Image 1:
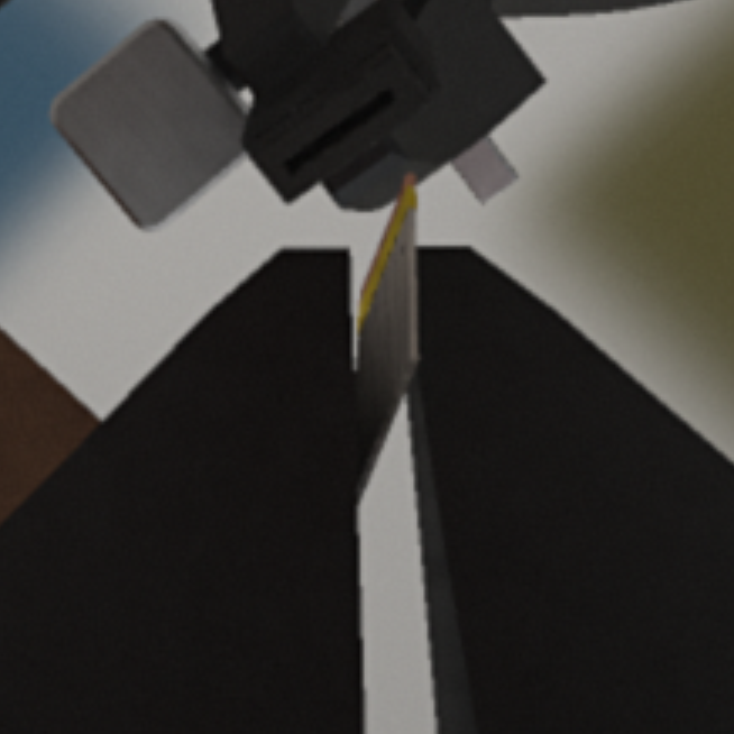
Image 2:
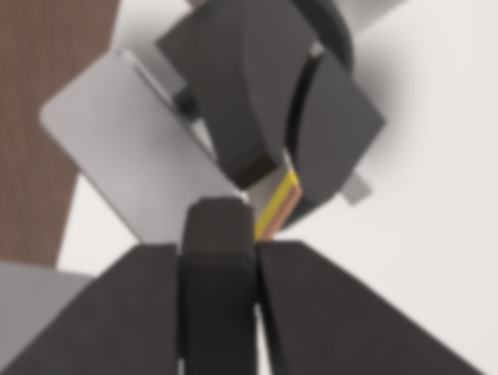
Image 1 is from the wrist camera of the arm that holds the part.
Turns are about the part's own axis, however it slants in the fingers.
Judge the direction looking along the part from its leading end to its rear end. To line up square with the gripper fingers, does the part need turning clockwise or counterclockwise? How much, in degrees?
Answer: 22° clockwise
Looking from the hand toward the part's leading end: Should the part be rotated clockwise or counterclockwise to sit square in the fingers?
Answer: Counterclockwise
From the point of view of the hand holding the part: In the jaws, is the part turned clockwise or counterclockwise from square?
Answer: Clockwise
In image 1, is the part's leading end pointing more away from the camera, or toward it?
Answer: Away
